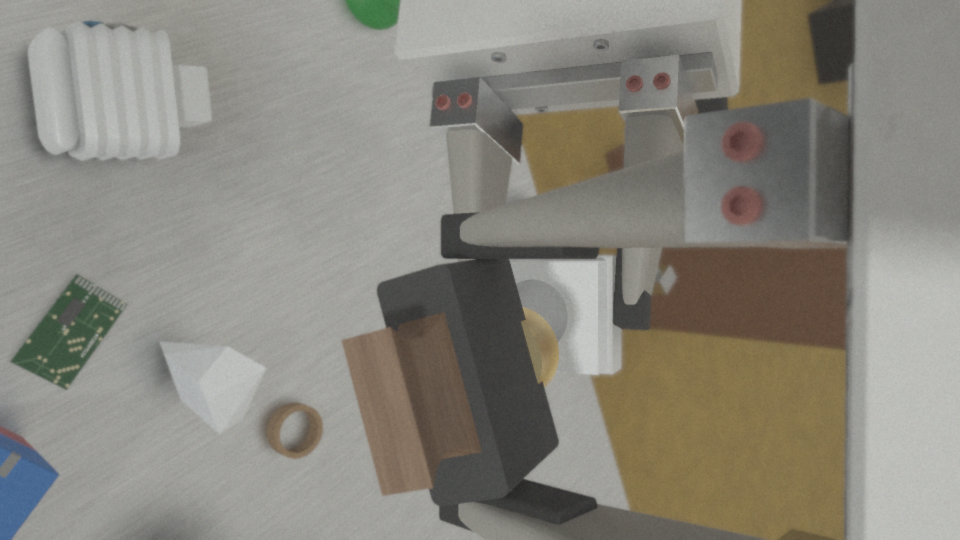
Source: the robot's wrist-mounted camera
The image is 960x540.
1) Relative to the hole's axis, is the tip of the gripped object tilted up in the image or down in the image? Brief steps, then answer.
Tip at [517, 350]
50 mm back along its center line: [411, 400]
If it were straight, that would be at [410, 388]
The difference has a component of 12.2 px down in the image
At about 5.86 px/mm, that's 12.2 / 5.86 = 2.1 mm
Its tail end leans asin(2.1 / 50) = 2° that way, so its tip points up in the image
Answer: up

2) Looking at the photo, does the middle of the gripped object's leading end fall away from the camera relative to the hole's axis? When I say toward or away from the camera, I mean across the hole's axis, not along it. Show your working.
Tip at [517, 350], hole at [532, 315]
Gap along the axis ≈ 46.4 mm
Pushed straight in, it lands at [575, 329]
Its miss has a component of 36.7 px toward the camera
Scale that way ≈ 3.18 px/mm
Offset = 36.7 / 3.18 = 11.5 mm
Answer: no

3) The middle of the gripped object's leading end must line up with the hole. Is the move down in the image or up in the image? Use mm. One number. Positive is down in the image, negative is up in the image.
-7.5

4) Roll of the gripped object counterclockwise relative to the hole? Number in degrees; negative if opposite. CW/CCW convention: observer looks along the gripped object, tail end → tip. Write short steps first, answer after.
Across its tip, its midline runs from [505, 309] to [528, 391]
Matched to the hole, that would run from [516, 307] to [517, 392]
So it's rolled about 15° counterclockwise
Answer: +15

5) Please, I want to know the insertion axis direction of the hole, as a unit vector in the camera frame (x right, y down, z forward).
[0.41, -0.03, 0.91]
